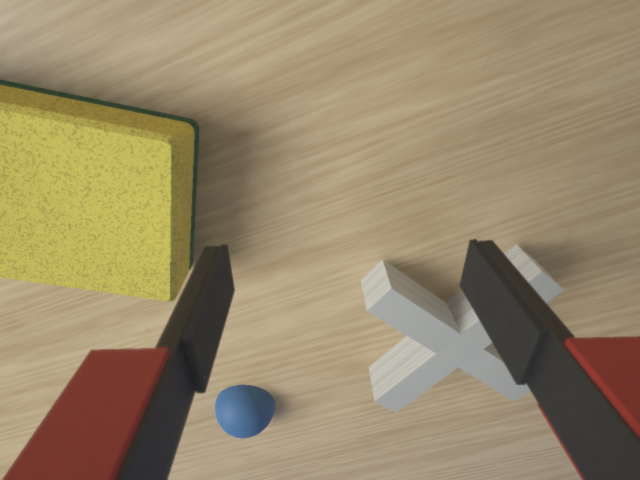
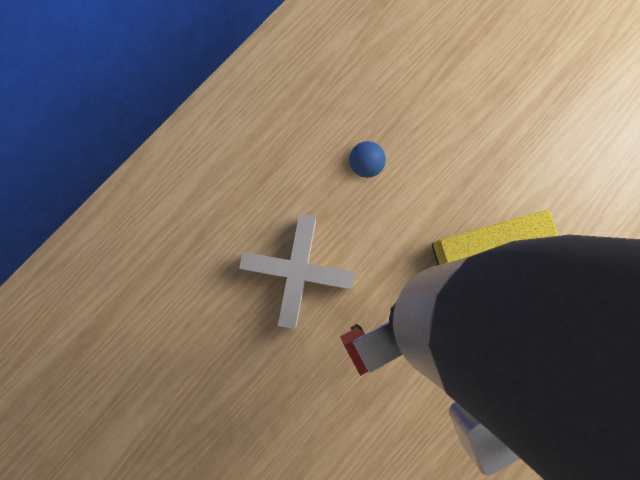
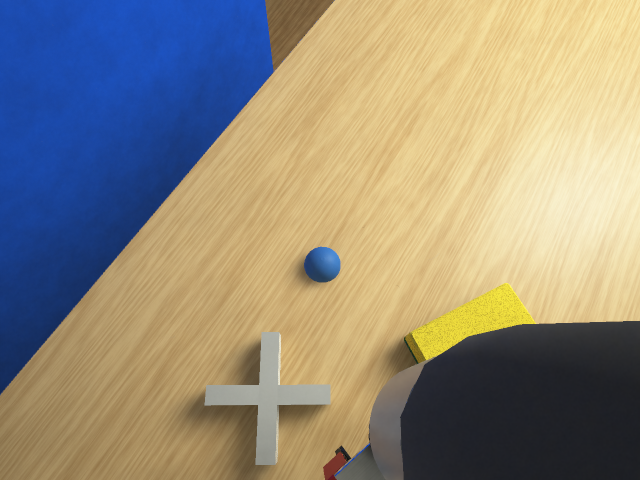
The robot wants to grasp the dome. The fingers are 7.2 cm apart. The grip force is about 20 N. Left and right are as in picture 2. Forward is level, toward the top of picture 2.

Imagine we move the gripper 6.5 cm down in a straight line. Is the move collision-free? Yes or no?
No
